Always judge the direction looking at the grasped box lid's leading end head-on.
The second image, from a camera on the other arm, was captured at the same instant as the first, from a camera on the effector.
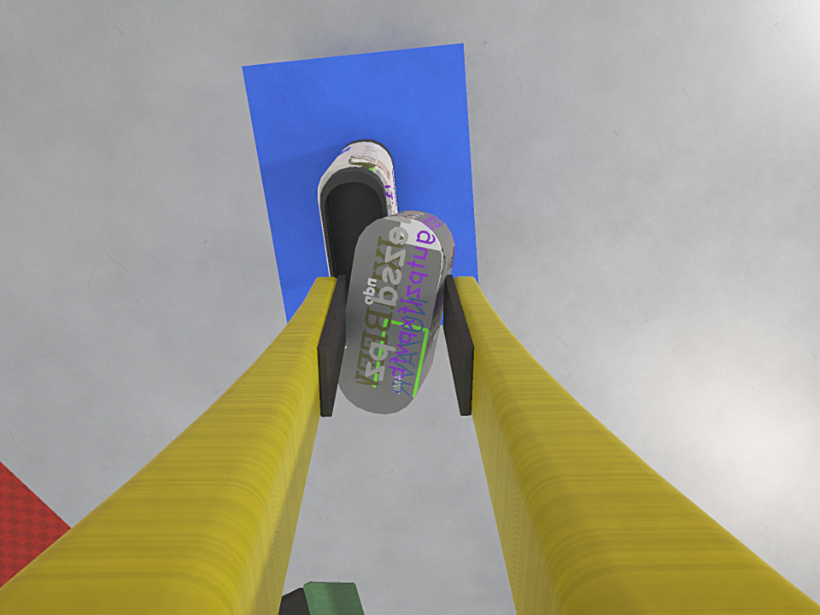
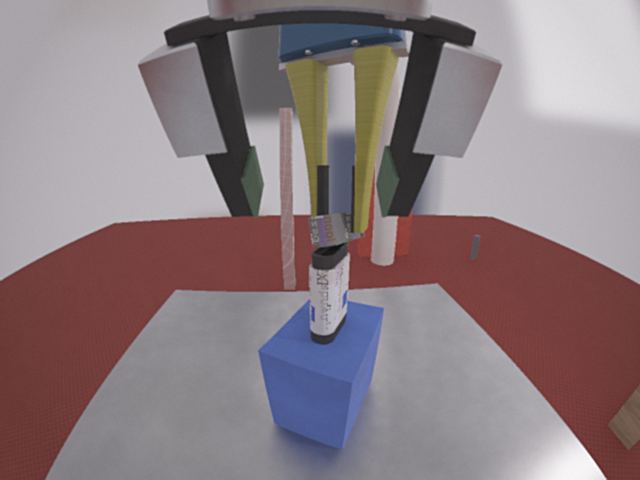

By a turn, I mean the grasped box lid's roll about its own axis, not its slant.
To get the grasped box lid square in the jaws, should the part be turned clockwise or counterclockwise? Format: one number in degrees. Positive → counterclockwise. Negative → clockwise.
-10

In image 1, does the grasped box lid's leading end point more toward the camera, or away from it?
away
